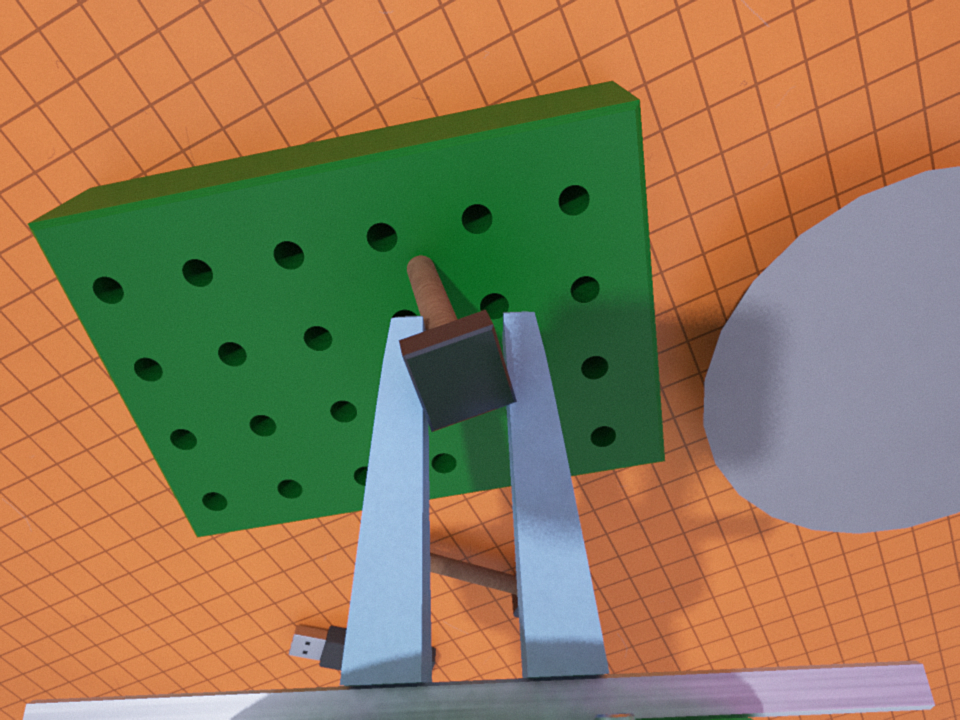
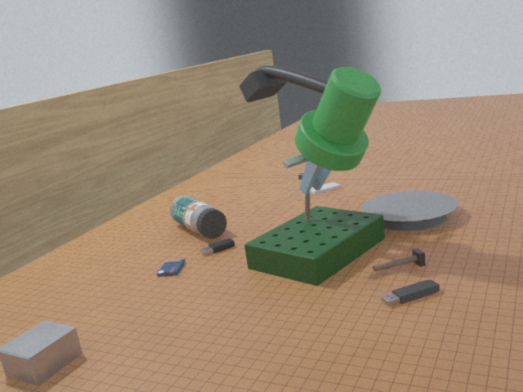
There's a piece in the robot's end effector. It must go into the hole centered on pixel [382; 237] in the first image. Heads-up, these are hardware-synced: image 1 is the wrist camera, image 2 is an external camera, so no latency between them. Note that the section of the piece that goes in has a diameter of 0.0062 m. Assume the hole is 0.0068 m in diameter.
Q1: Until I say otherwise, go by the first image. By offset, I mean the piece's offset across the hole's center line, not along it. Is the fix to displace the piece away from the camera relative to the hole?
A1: No

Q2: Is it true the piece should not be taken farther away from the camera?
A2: Yes

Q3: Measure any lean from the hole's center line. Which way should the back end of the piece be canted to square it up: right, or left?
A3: It should be canted left.

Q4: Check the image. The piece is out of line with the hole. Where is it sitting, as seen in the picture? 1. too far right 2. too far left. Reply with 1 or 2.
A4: 1

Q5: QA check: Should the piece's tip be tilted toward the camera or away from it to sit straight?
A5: The tip should be tilted 5° toward the camera.
